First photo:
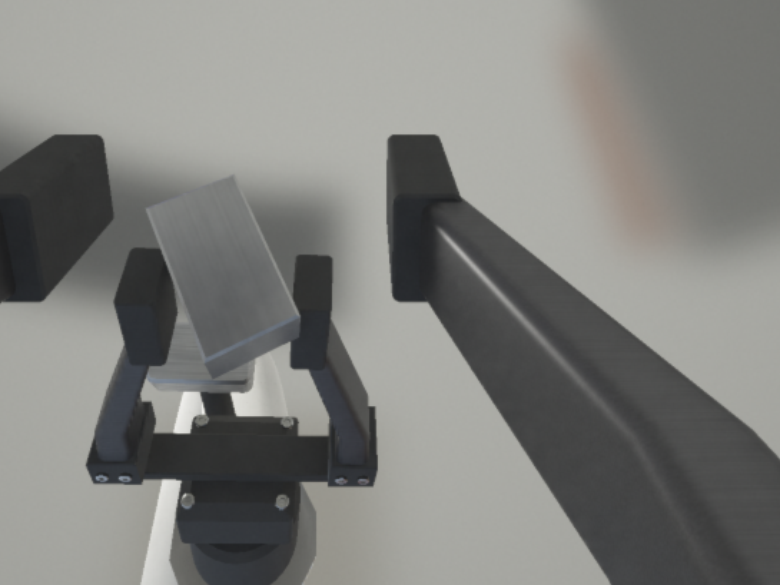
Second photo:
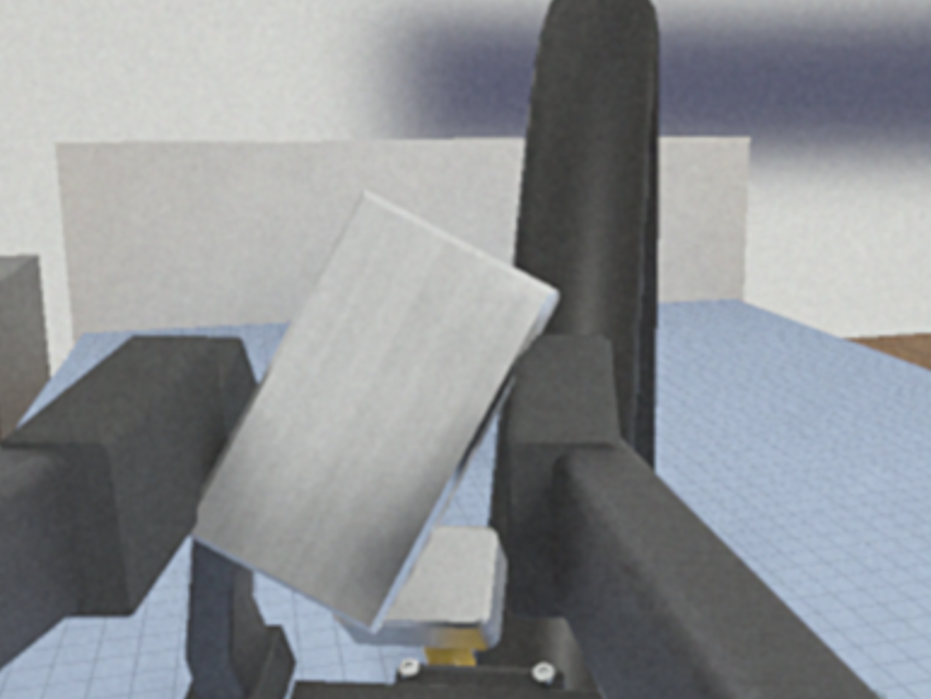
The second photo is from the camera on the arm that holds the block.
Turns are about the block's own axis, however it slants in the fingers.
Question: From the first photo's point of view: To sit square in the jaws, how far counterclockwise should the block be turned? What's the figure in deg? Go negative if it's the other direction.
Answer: -28
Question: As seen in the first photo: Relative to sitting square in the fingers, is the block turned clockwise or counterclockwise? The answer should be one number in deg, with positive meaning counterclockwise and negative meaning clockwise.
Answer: +28
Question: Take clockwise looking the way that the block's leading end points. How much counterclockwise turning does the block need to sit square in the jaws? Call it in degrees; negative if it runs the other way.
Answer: +28
